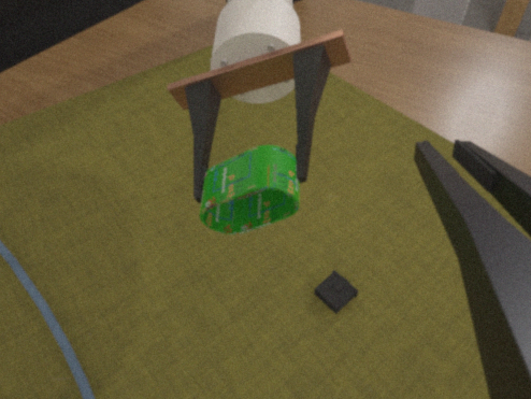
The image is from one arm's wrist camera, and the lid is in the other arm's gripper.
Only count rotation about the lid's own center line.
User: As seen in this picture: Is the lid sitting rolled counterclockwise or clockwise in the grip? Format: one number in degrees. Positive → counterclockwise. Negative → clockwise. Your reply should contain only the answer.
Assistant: 15

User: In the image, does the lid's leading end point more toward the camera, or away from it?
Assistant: toward

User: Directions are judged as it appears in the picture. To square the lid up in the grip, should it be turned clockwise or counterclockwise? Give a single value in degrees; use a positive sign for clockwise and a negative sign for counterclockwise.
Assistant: 15

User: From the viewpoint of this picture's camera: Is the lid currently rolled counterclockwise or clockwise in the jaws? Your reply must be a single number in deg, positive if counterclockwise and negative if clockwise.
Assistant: 15

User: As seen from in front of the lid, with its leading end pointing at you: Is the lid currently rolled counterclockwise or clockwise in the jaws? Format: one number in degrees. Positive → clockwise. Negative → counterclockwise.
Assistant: -15
